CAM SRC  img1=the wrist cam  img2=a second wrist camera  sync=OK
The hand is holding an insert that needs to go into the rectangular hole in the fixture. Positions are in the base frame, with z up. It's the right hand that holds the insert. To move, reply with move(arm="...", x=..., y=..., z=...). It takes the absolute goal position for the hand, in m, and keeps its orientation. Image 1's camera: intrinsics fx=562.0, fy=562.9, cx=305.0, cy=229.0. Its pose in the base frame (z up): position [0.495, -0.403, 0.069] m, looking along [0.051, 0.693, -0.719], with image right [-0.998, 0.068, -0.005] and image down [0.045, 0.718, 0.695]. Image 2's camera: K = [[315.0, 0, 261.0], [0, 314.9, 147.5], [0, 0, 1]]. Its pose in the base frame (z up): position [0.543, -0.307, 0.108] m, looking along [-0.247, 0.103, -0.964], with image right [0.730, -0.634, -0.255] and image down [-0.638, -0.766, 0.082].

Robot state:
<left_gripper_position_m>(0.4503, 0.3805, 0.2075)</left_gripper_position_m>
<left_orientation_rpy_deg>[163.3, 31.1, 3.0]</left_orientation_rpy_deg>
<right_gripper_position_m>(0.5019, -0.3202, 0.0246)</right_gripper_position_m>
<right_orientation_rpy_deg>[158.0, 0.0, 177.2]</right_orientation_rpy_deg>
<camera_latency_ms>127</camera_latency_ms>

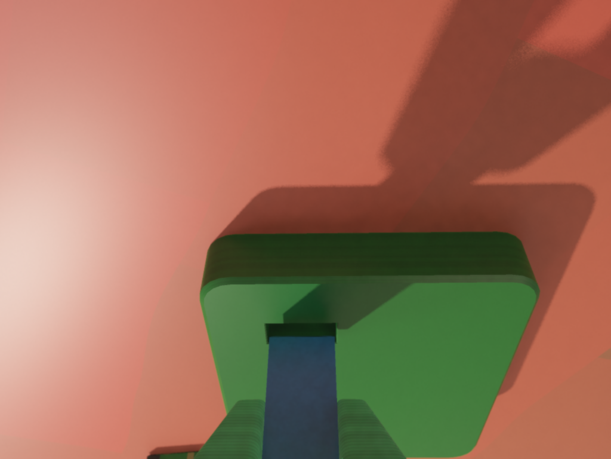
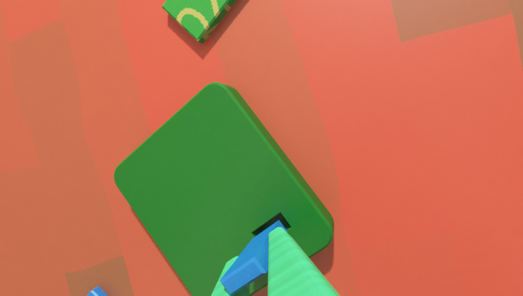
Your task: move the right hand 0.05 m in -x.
move(arm="right", x=0.4519, y=-0.3202, z=0.0246)
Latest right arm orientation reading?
[158.0, 0.0, 177.2]
